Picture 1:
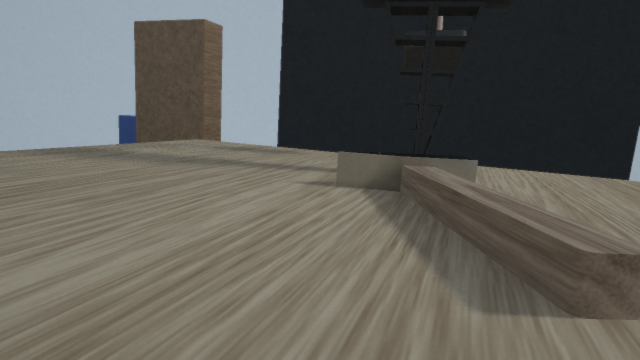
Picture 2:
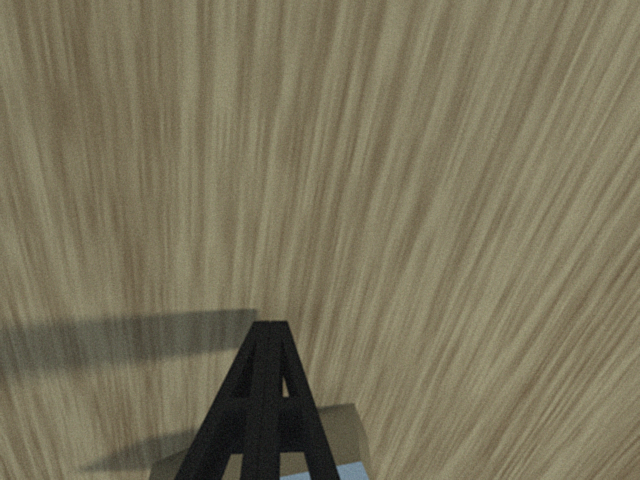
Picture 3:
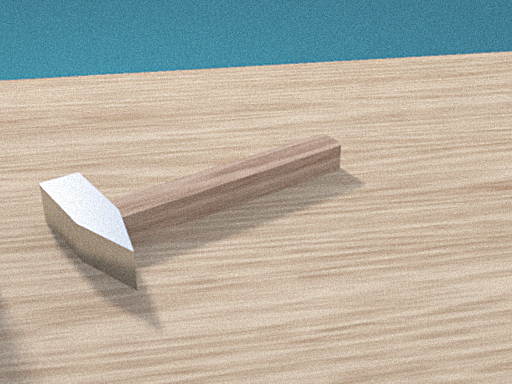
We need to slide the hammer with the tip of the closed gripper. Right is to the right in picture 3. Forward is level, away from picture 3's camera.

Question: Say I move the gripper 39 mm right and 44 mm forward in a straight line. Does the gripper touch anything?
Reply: Yes.
